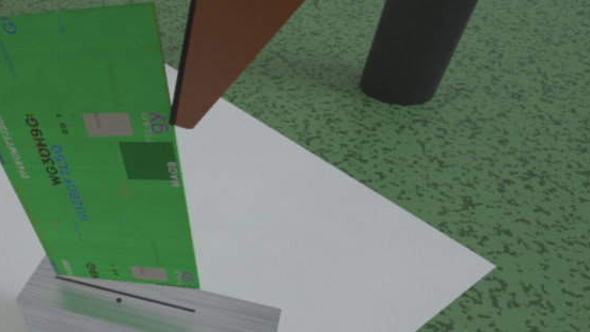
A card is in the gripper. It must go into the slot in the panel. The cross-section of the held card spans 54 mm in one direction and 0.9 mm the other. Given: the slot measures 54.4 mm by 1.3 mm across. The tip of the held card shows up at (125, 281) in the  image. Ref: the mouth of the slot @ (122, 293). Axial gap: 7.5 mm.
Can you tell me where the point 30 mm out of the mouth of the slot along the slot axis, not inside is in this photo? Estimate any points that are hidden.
(115, 232)

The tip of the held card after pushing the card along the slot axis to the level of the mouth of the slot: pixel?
(126, 294)

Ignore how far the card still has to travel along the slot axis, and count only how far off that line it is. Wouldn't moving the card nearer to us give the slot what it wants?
No

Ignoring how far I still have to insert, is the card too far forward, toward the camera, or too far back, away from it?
It's too far forward.

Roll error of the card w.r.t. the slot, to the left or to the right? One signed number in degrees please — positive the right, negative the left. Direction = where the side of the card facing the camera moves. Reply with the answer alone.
2

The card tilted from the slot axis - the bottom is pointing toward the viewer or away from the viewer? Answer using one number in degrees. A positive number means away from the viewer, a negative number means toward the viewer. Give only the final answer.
-3

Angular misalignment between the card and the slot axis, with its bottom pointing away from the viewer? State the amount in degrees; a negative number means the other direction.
-3

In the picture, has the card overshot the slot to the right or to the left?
It has overshot to the right.

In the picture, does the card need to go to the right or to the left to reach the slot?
It needs to go to the left.

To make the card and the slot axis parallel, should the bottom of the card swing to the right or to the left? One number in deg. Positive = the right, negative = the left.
-9

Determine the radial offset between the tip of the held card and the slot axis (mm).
2
